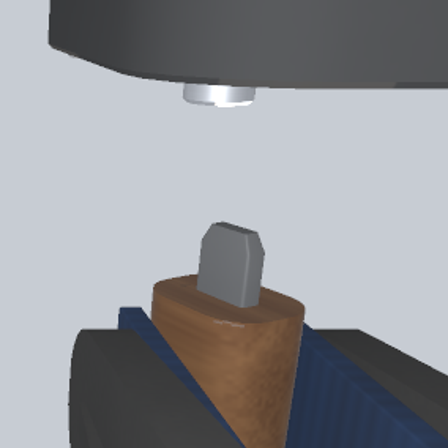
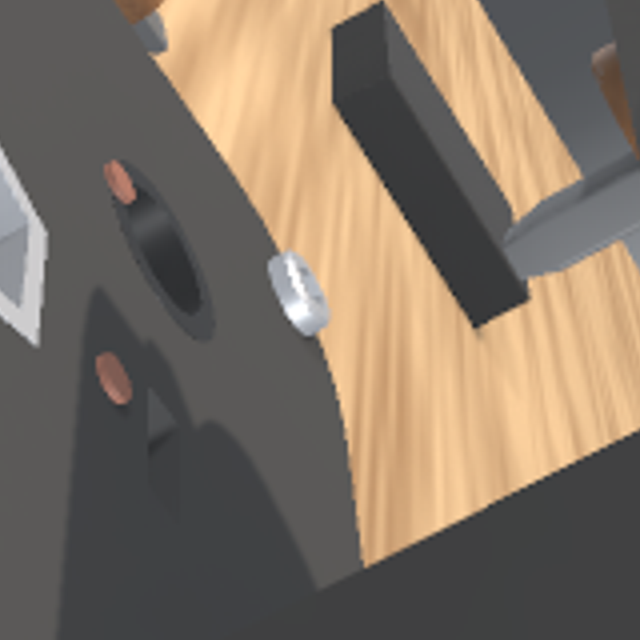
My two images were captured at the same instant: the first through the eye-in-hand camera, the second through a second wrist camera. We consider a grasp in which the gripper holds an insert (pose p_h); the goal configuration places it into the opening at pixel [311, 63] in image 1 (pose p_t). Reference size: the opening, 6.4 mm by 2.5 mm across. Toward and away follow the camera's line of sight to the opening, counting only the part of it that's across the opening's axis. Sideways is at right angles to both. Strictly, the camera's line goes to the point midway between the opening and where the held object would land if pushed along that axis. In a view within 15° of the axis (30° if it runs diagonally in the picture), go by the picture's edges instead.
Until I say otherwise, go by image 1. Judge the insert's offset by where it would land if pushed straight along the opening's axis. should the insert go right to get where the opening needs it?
yes
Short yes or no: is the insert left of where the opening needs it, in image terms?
Yes
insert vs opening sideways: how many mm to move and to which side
4.5 mm, right
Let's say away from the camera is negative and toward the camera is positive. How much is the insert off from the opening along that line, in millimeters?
-3.7 mm
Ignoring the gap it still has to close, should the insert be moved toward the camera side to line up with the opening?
Yes
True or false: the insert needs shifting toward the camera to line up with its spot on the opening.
True
